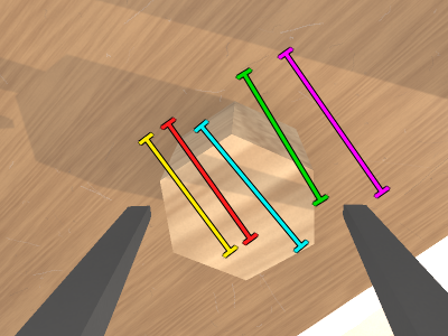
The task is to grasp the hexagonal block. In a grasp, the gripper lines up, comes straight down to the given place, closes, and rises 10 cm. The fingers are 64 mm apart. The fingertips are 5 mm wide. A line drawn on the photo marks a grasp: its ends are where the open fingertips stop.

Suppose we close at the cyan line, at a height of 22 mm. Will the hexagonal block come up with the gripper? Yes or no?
Yes
